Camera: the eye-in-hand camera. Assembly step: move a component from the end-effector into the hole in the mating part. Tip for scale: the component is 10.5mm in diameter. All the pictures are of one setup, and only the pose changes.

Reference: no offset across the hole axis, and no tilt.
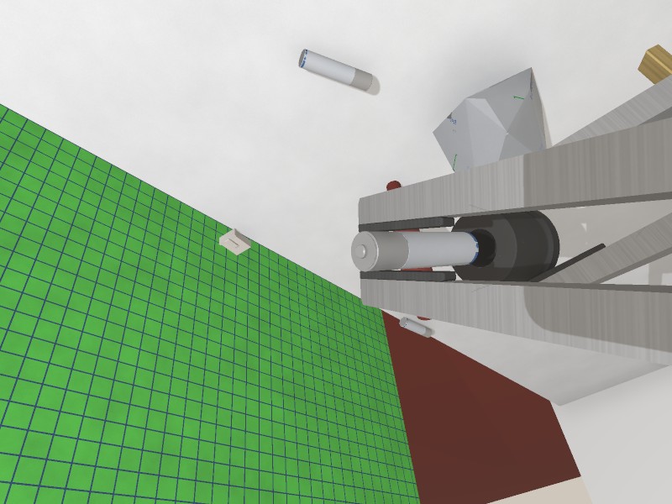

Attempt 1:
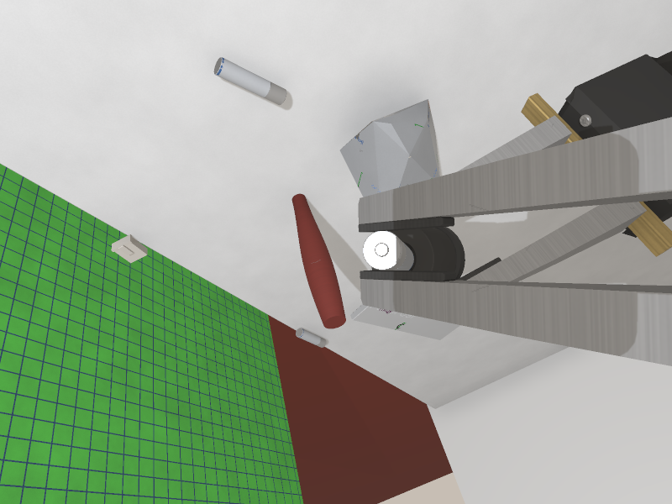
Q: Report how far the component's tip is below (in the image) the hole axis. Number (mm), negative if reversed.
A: 0.1
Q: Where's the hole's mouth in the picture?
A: (400, 258)
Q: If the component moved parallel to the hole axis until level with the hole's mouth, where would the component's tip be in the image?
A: (405, 259)

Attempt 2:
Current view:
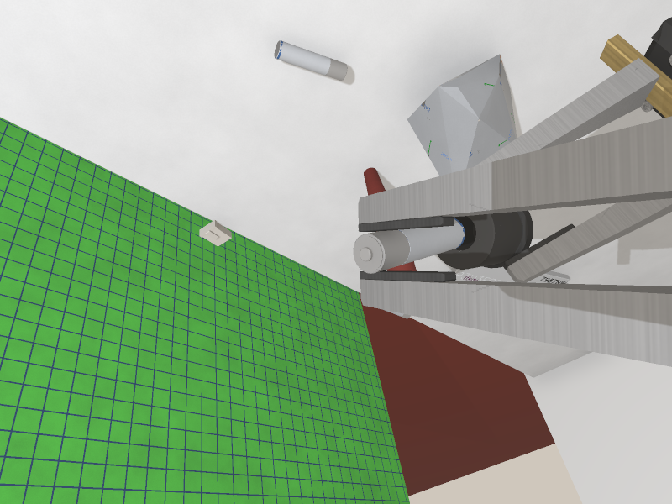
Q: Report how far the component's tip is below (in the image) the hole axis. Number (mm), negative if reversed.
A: -0.1
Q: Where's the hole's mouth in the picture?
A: (460, 232)
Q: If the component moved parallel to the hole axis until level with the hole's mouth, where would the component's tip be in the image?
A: (470, 231)

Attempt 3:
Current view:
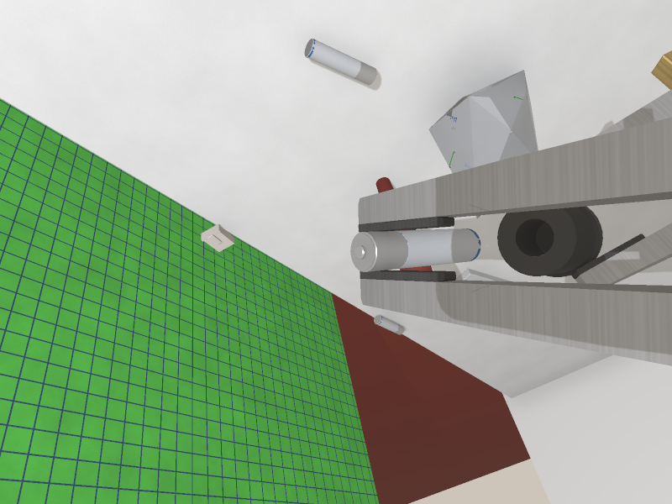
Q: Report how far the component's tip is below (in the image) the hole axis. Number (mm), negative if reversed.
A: 2.3
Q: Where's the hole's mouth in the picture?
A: (534, 237)
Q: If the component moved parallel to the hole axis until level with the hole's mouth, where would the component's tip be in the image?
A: (499, 244)

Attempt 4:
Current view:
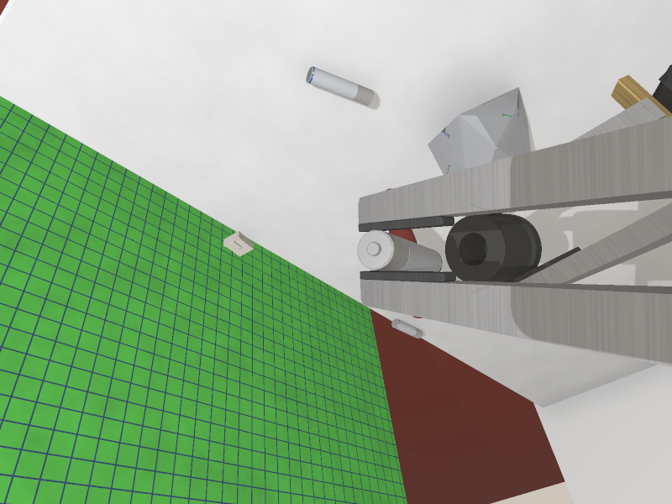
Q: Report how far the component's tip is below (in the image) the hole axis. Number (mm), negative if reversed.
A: 4.9
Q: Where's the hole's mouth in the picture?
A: (472, 249)
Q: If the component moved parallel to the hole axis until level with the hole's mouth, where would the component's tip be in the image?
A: (473, 262)

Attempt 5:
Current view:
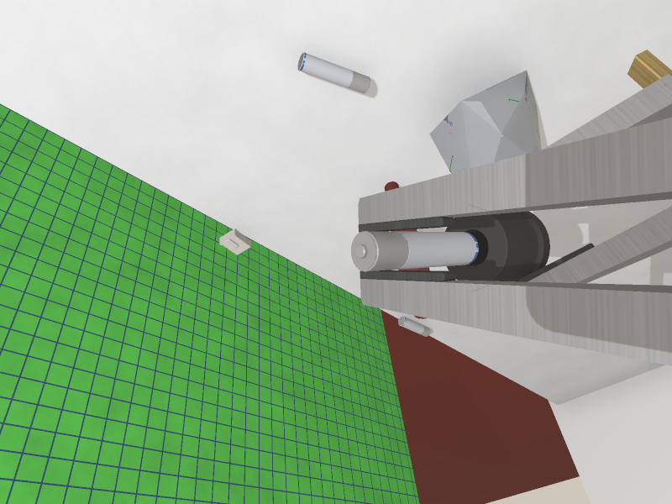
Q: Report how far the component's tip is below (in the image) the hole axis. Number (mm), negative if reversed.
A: 0.2
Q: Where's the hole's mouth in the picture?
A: (472, 247)
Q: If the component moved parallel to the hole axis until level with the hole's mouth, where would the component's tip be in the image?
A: (484, 247)

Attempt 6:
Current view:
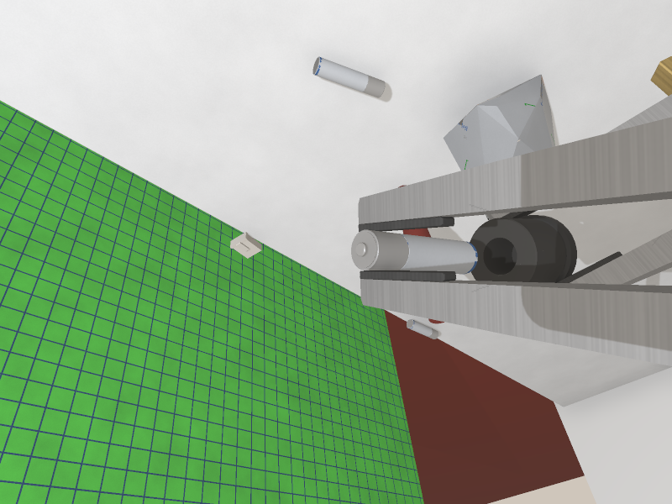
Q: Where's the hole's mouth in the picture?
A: (499, 256)
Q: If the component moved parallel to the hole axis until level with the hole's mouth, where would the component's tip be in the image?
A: (494, 256)

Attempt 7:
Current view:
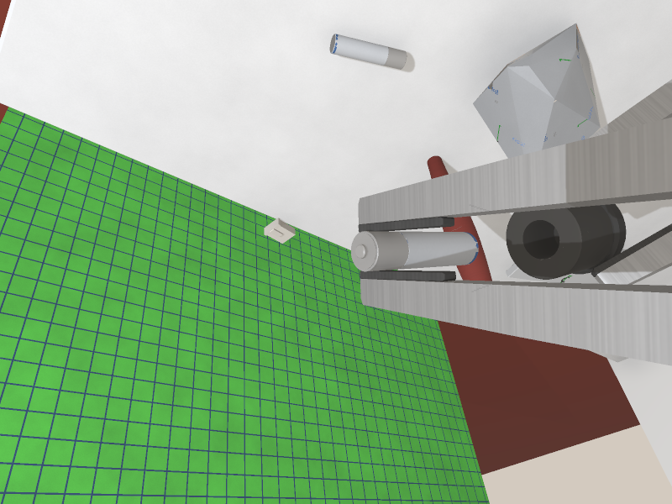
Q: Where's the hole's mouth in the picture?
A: (540, 239)
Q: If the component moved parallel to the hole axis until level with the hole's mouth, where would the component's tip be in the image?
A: (504, 240)
